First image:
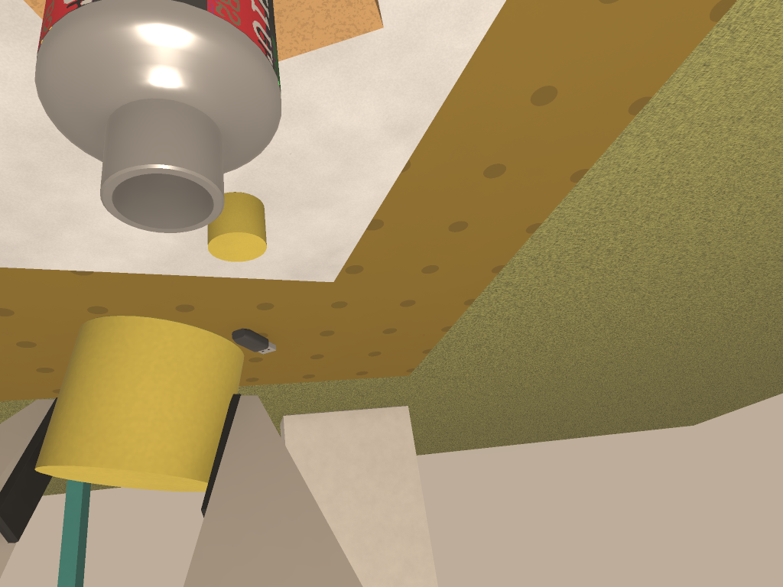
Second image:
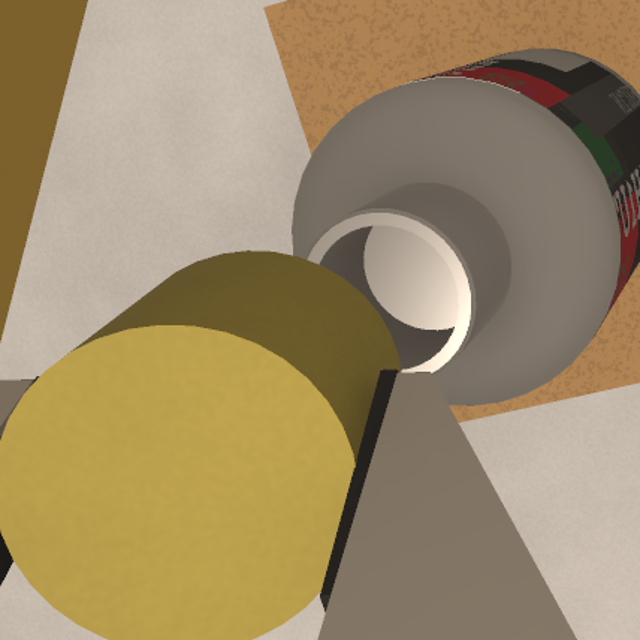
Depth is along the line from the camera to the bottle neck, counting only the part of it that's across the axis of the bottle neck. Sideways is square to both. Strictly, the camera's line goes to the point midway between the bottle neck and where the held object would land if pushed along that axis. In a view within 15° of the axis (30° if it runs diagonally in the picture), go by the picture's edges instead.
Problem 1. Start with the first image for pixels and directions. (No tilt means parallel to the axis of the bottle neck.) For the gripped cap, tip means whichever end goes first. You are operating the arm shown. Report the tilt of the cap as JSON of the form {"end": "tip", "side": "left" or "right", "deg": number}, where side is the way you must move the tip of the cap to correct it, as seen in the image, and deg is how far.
{"end": "tip", "side": "left", "deg": 11}
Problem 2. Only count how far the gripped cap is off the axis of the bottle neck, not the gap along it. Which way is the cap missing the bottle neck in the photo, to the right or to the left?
It's missing it to the right.
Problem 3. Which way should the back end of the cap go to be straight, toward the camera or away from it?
Toward the camera, by 4°.
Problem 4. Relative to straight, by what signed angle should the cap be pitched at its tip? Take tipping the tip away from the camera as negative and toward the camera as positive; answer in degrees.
-4°
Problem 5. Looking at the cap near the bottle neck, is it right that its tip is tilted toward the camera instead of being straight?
Yes
